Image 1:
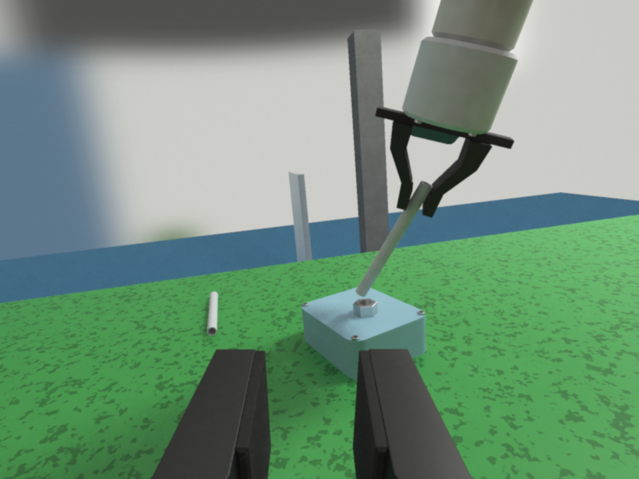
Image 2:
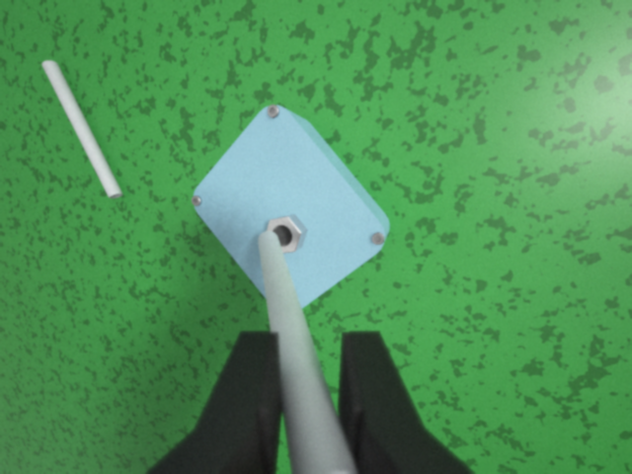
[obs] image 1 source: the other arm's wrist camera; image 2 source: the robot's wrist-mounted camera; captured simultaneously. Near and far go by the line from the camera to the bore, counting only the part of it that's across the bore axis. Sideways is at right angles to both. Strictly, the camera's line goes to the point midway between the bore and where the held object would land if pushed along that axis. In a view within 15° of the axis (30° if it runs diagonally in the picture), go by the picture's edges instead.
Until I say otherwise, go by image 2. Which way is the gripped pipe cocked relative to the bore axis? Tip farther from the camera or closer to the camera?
farther
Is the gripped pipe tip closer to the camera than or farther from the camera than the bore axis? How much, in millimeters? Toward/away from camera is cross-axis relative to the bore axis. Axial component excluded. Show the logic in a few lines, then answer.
Image 2: tip at (268,240), bore at (282,235)
Image 1: tip at (360,293), bore at (364,302)
Let g be the gap along the axis, d the offset away from image 2's camera, and s the offset downward in image 2
s ≈ -0.6 mm
In image 2 it looks 6.9 mm out along the axis: 0.45 g + 0.89 d = 6.9
In image 1 it looks 8.2 mm out along the axis: 0.92 g - 0.13 d - 0.37 s = 8.2
Solving: g = 9.1 mm, d = 3.1 mm
Answer: farther, 3.1 mm
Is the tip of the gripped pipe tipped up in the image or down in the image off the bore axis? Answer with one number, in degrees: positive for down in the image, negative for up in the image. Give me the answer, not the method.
-20
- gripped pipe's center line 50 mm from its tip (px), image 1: (389,246)
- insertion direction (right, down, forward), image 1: [0.09, 0.97, 0.23]
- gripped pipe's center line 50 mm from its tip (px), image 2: (280,293)
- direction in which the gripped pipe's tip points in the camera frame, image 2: [-0.22, -0.36, 0.91]
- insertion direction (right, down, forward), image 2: [0.31, -0.21, 0.93]
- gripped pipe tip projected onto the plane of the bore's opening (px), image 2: (276,237)
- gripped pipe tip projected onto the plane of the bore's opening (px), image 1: (361,302)
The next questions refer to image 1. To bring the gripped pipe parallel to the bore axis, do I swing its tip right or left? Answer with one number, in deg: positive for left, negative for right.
-30
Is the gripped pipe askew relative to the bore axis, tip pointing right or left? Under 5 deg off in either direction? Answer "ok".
left
